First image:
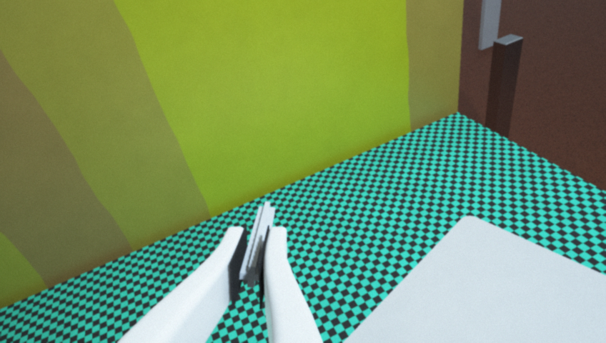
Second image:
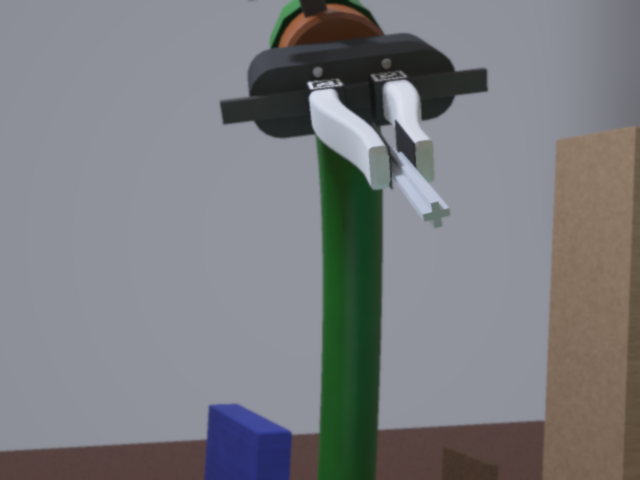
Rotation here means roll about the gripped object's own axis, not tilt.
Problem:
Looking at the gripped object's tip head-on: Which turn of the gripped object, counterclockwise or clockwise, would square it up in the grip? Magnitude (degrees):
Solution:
Clockwise, 6°

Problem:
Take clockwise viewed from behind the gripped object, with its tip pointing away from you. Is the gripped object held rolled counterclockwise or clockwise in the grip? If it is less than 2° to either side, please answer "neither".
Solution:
Clockwise

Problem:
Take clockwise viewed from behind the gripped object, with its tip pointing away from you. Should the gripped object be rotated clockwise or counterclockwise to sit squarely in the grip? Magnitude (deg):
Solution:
Counterclockwise, 6°

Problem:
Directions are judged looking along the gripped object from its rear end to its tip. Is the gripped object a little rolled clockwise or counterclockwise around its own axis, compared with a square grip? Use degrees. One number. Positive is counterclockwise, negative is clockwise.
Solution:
-6
